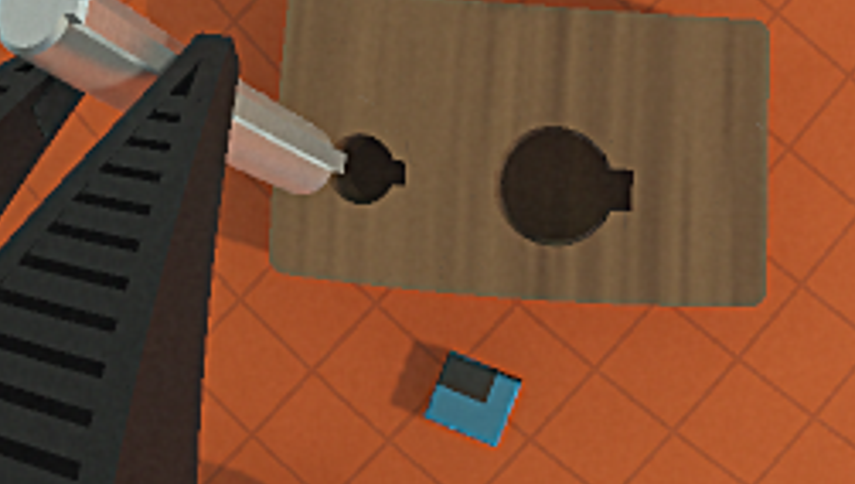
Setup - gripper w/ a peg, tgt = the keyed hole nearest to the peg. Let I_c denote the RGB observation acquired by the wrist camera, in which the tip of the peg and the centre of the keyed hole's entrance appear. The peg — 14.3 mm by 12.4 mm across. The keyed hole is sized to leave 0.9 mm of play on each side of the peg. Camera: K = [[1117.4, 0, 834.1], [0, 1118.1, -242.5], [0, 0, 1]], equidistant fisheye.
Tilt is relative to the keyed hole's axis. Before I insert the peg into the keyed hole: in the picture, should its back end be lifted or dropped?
Dropped

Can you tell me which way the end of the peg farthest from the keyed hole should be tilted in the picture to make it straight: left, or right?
Right

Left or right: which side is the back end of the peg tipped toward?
Left

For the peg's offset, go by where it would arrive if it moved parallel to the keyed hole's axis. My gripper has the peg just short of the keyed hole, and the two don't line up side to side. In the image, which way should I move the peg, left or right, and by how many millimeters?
Right, 3.9 mm

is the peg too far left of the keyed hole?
yes
